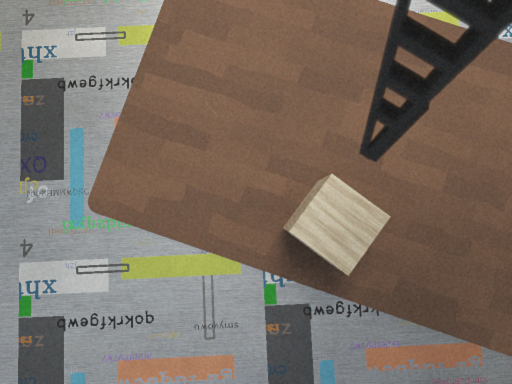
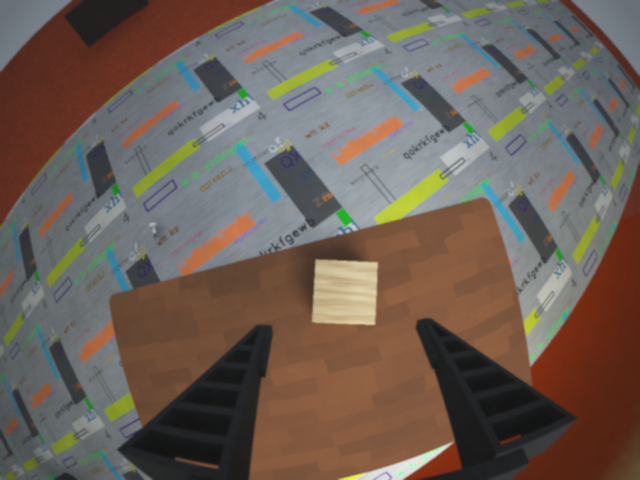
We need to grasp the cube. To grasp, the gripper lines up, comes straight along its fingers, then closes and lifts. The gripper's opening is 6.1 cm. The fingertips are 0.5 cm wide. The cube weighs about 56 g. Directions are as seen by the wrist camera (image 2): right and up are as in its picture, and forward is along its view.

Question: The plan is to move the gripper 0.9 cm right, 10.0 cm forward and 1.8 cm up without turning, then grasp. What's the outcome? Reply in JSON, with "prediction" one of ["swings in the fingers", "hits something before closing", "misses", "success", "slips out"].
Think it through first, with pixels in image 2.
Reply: Open fingertips: (306, 265) and (385, 263)
Their height above the table: 3.7 cm
Way in: clear.
The fingers overlap it by 1.2 cm from their tips.
Width at the pads: 4.5 cm
Once gripped, the pads press on it head-on.
Weight: about 56 g
Center of mass: (343, 292)
The pads can hold that.
Answer: {"prediction": "success"}
